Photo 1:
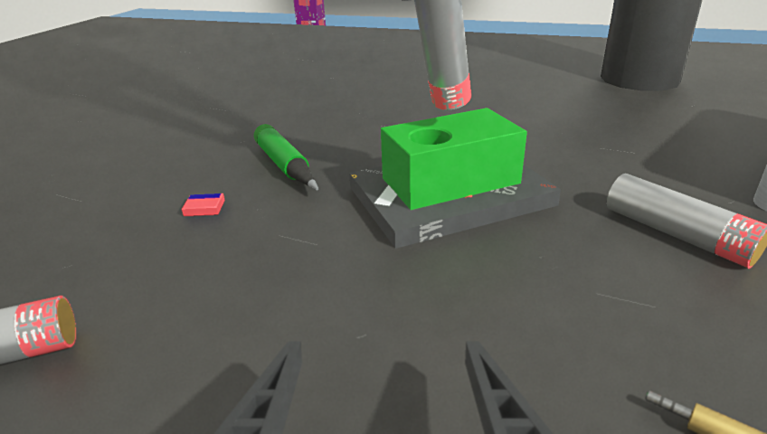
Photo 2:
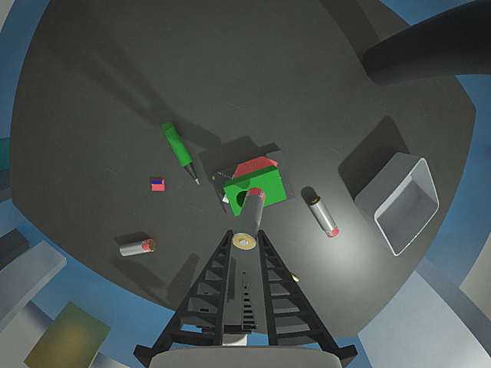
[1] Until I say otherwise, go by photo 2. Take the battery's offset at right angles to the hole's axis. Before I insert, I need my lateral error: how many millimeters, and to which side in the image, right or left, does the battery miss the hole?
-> 13.2 mm, right

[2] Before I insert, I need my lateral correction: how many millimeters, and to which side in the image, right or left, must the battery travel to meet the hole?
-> 13.2 mm, left

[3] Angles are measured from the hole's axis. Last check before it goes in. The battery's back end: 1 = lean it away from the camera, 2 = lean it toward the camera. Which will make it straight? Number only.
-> 2

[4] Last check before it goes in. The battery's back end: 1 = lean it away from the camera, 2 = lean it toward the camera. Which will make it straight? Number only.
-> 2

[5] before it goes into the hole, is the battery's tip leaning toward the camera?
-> yes

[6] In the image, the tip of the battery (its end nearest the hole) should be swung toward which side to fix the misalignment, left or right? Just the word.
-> left

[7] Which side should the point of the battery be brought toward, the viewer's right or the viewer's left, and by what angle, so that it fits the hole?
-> The viewer's left, 12°

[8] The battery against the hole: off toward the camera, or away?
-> toward the camera
